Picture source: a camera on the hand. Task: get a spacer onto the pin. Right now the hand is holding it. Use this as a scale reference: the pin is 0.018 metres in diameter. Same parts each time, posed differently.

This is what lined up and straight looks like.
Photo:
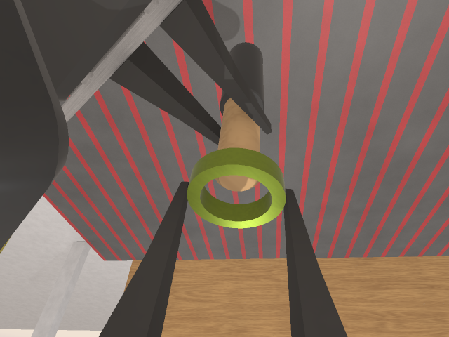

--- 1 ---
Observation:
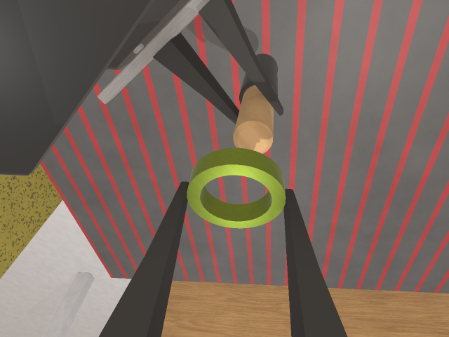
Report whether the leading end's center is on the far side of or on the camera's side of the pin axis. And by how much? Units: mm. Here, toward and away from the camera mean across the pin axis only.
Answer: far side, 3.4 mm
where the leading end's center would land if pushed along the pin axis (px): (243, 146)
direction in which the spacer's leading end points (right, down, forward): [0.08, -0.70, 0.71]
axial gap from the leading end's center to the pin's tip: 26.7 mm

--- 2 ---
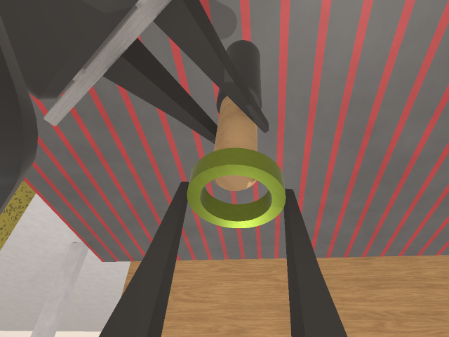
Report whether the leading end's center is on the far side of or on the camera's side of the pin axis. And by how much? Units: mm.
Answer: far side, 1.9 mm
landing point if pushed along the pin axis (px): (236, 182)
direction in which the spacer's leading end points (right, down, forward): [0.07, -0.70, 0.71]
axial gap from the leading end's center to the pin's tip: 0.3 mm

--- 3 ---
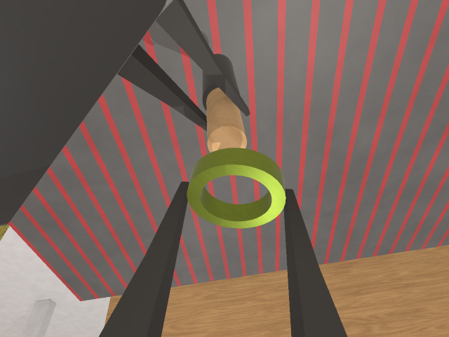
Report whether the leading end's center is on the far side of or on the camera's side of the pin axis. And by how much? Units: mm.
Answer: far side, 0.8 mm
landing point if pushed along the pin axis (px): (231, 147)
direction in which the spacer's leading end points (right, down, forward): [0.08, -0.70, 0.71]
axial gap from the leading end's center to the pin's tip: 25.2 mm

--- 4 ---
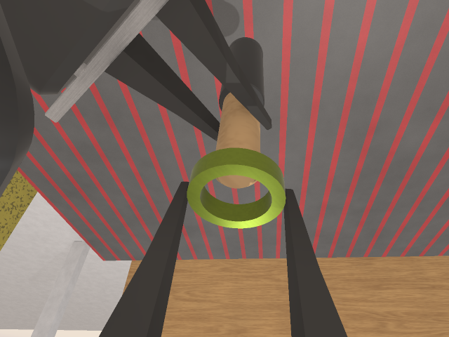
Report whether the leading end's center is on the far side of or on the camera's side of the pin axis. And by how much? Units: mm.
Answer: far side, 3.6 mm
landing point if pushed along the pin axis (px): (236, 182)
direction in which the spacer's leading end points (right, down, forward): [0.08, -0.70, 0.71]
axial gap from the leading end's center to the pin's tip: 0.2 mm

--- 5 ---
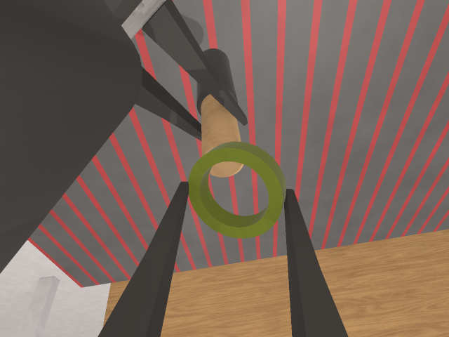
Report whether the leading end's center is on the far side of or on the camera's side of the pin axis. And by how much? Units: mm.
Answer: camera's side, 0.6 mm
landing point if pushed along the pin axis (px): (235, 162)
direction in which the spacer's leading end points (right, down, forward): [0.33, -0.35, 0.88]
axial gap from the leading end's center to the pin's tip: 14.0 mm

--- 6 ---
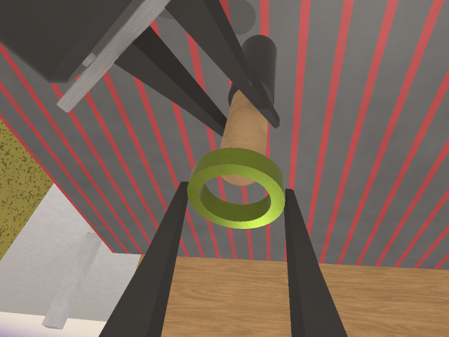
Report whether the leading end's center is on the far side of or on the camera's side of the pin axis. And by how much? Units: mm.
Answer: far side, 5.5 mm
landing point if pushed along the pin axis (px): (237, 182)
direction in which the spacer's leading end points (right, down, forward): [0.15, -0.69, 0.71]
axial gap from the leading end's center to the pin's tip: 0.1 mm
